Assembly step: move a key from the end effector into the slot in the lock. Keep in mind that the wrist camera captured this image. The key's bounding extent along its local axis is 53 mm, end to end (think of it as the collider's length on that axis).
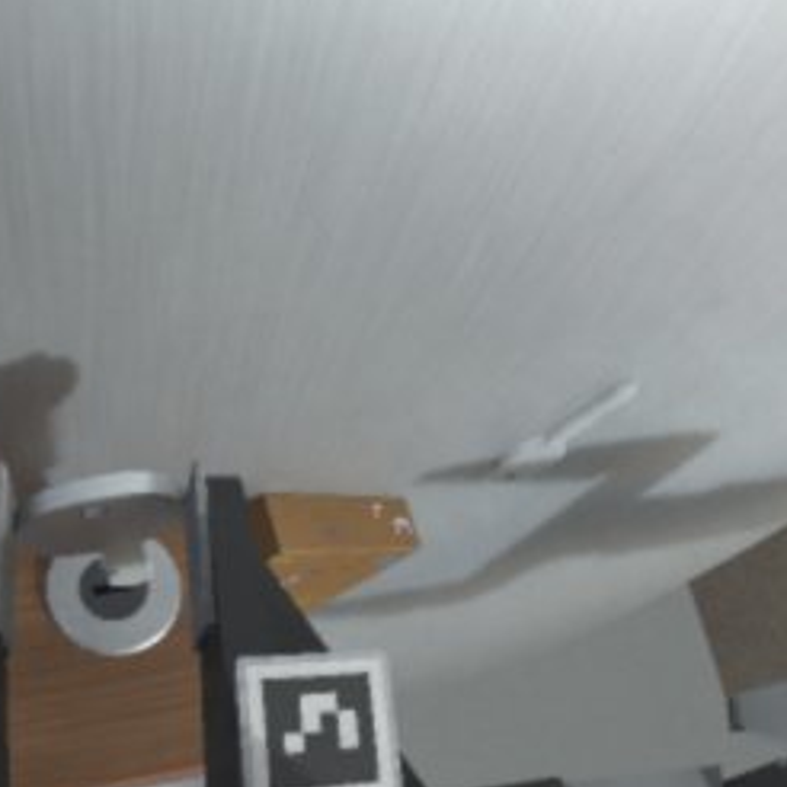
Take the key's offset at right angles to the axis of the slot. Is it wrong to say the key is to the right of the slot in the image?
No

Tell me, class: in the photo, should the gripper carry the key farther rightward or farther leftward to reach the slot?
It should carry it farther leftward.

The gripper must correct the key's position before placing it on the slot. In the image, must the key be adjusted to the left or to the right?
To the left

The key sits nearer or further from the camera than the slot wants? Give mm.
Nearer, 1 mm.

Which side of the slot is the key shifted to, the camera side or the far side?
The camera side, 1 mm.

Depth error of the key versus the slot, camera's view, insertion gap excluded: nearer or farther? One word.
nearer

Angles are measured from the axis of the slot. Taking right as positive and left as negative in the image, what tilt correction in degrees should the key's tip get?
-8°

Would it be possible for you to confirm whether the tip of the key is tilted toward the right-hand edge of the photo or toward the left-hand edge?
It is tilted toward the right-hand edge.

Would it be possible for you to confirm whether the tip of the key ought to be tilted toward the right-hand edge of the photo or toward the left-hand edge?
It ought to be tilted toward the left-hand edge.

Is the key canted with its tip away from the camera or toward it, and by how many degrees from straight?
Tip away from the camera, 7°

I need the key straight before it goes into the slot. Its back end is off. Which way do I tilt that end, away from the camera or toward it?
Away from the camera.

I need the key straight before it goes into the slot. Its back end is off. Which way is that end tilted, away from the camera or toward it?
Toward the camera.

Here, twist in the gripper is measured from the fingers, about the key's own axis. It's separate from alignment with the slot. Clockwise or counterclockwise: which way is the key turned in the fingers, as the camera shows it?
counterclockwise

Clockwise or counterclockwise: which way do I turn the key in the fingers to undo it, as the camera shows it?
clockwise
